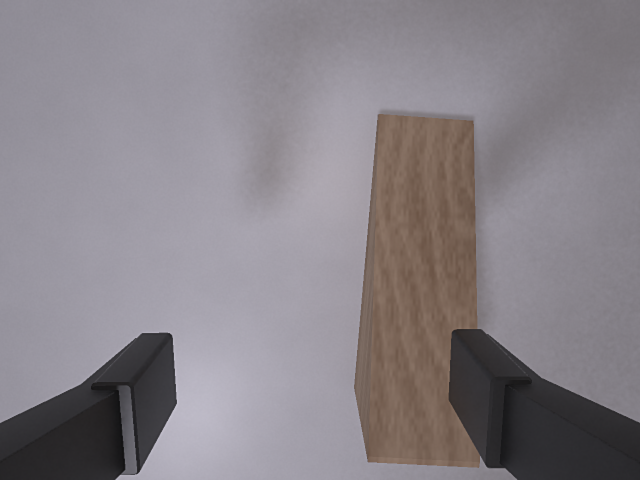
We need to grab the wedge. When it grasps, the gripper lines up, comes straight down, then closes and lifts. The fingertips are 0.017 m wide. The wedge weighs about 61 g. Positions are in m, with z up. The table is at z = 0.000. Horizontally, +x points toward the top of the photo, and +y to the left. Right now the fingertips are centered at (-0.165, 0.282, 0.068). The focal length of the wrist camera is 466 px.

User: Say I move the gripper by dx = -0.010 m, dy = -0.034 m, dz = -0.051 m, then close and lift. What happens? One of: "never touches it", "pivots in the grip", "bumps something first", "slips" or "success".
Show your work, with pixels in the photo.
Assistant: Open fingertips: (310, 331) and (499, 329)
Their height above the table: 0.017 m
Way in: clear.
The fingers overlap it by 0.023 m from their tips.
Width at the pads: 0.036 m
Once gripped, the pads press on it head-on.
Weight: about 61 g
Center of mass: (414, 313), 0.007 m horizontally from the middle of where it's gripped
The pads can hold that.
Answer: success

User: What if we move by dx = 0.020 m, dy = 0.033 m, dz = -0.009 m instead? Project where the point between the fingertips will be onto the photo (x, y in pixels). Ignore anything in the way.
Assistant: (188, 282)

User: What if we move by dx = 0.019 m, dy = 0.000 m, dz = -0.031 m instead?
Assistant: (312, 267)
